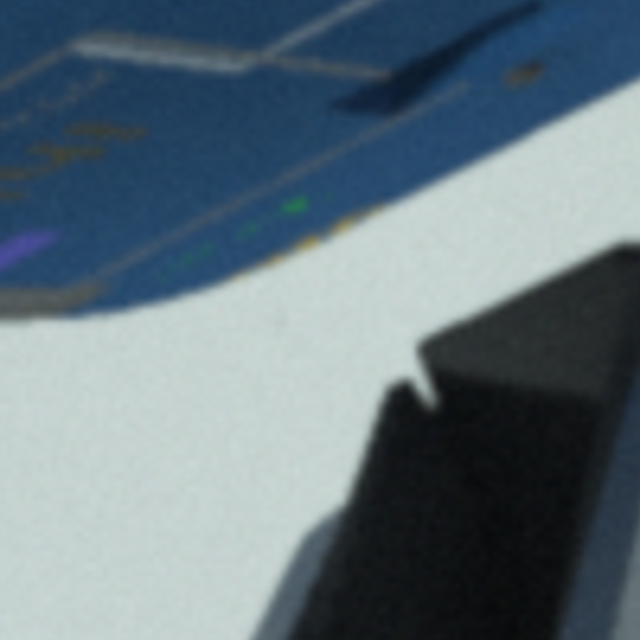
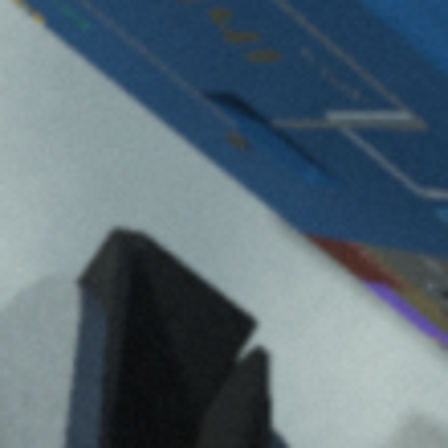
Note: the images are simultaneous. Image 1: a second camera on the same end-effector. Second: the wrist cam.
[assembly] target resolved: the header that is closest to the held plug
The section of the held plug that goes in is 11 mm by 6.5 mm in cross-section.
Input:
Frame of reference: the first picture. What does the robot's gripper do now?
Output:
It's lined up and straight, so push it straight in.

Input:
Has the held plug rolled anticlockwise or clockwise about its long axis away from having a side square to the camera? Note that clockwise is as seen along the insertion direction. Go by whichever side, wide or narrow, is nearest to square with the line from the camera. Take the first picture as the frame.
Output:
Anticlockwise

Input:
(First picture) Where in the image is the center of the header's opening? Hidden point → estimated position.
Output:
(461, 60)

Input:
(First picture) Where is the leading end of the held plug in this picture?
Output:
(547, 290)

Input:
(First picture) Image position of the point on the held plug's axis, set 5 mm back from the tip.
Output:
(587, 397)

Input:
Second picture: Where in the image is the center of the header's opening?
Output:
(273, 140)

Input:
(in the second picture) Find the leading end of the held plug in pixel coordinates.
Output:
(187, 272)

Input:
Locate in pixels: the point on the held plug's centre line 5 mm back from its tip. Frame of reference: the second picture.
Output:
(146, 335)

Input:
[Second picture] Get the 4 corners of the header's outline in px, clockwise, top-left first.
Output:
(197, 93), (234, 91), (351, 188), (308, 184)

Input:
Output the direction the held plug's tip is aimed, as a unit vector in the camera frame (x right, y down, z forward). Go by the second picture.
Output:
[0.54, -0.77, 0.34]

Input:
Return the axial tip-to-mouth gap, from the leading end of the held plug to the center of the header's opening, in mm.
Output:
11.2

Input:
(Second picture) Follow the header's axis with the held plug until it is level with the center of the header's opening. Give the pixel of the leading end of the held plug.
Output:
(273, 140)

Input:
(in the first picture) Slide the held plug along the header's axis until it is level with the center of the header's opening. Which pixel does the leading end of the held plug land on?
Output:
(462, 60)
